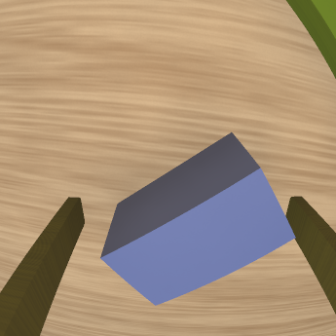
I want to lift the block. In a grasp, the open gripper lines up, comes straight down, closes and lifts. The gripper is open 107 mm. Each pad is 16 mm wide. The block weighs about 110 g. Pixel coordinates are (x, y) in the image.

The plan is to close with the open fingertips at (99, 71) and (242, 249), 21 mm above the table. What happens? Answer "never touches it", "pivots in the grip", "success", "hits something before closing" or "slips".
success
